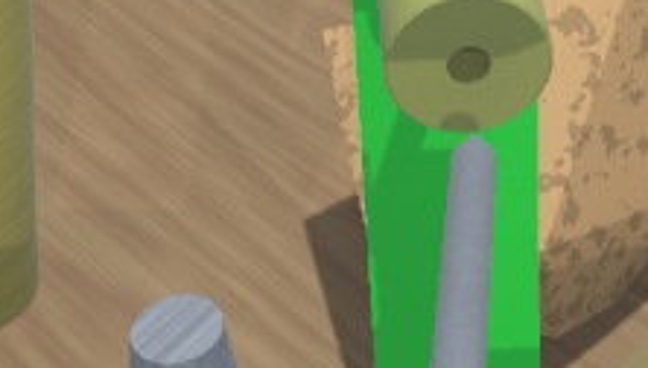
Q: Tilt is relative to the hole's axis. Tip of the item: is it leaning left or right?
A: Right.
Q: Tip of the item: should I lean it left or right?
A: Left.
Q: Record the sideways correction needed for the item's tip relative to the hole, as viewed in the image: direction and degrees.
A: Left, 8°
